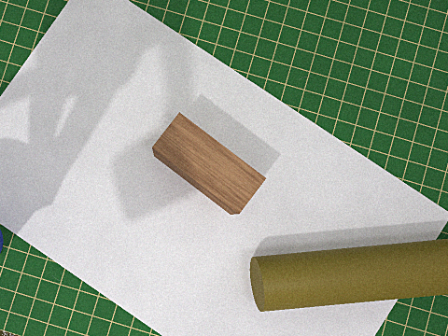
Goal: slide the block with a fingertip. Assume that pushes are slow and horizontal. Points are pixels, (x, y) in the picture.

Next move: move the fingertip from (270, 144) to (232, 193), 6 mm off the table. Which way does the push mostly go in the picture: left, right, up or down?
down

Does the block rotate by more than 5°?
Yes.
